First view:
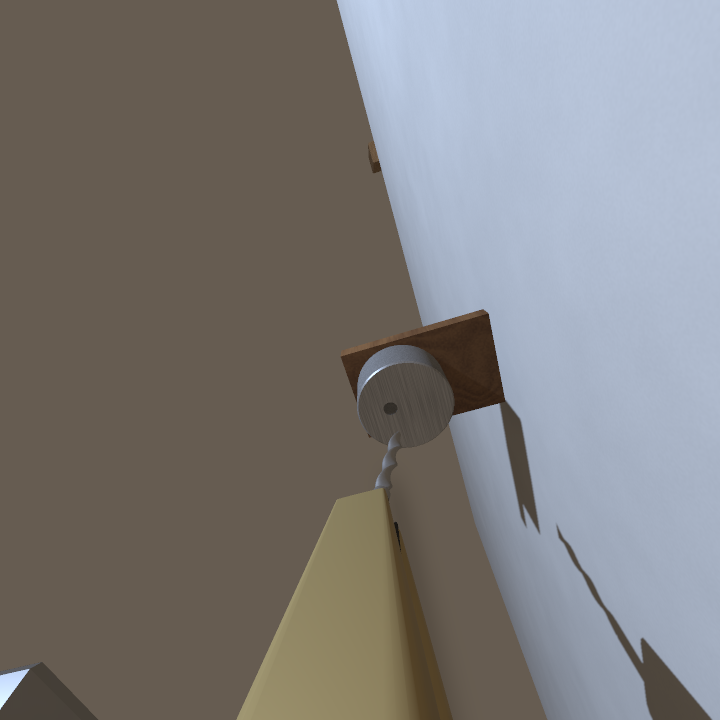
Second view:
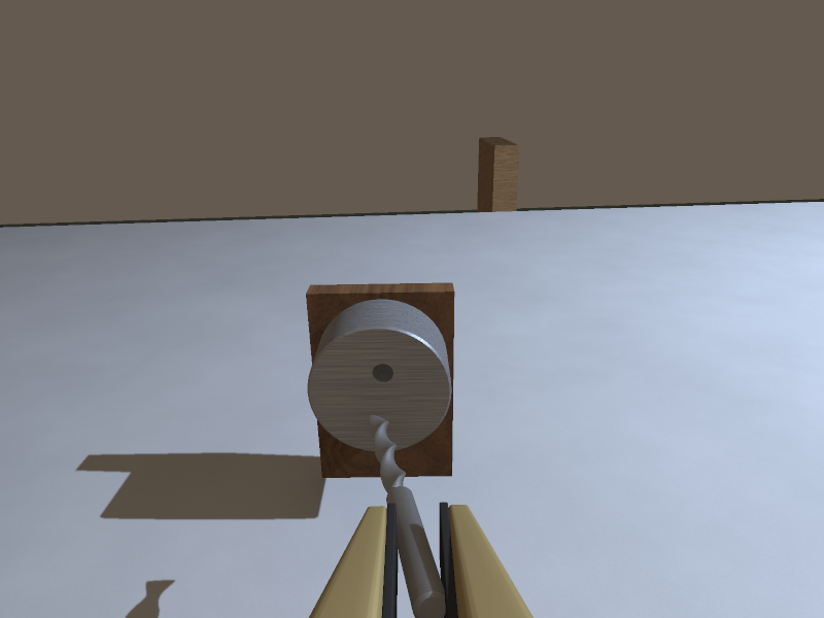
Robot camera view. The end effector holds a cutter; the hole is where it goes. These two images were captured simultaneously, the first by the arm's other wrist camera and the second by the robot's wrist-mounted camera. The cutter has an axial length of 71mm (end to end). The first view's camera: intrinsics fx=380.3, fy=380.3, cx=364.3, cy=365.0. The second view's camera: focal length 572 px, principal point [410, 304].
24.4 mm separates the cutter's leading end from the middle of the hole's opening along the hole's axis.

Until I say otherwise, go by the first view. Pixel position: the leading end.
[397, 437]

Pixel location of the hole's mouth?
[390, 408]

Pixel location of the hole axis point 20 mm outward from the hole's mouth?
[393, 431]

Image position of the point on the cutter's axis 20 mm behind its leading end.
[390, 461]

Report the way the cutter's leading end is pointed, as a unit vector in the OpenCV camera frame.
[0.20, -0.25, 0.95]

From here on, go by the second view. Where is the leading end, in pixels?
[377, 420]

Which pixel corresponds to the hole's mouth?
[382, 373]

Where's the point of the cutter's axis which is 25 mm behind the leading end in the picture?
[390, 464]

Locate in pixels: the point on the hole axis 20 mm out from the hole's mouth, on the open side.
[379, 408]

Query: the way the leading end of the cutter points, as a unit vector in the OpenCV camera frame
[-0.17, -0.20, 0.96]

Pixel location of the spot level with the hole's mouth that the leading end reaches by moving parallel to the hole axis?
[381, 376]

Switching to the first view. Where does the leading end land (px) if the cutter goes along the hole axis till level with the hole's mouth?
[393, 408]

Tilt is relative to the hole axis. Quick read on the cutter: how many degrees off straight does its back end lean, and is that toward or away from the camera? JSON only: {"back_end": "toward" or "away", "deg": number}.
{"back_end": "toward", "deg": 8}

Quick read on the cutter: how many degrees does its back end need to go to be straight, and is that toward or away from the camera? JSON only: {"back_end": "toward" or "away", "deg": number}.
{"back_end": "away", "deg": 8}

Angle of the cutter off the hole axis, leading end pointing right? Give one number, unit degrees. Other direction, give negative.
11

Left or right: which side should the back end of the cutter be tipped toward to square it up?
Right

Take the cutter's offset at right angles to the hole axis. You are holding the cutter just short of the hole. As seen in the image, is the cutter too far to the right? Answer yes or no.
Yes

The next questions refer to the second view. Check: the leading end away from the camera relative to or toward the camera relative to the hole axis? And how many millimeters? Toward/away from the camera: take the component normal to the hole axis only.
1 mm away

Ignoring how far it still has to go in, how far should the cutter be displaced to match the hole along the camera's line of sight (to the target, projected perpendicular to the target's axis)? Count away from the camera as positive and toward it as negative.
-1 mm
